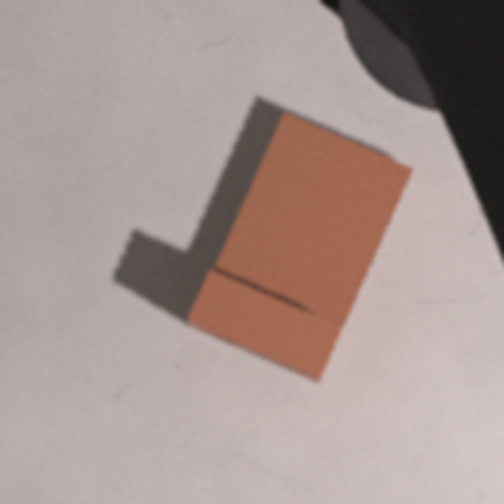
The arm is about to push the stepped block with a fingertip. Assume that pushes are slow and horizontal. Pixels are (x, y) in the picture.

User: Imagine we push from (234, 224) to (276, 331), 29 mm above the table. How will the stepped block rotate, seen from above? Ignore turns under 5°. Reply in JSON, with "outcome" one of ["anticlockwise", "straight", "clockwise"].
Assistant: {"outcome": "anticlockwise"}
